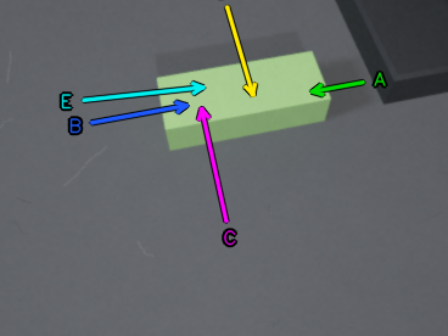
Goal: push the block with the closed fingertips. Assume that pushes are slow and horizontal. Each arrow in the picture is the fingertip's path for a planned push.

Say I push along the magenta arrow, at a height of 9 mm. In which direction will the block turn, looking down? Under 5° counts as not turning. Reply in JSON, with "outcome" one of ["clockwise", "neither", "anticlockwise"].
{"outcome": "clockwise"}
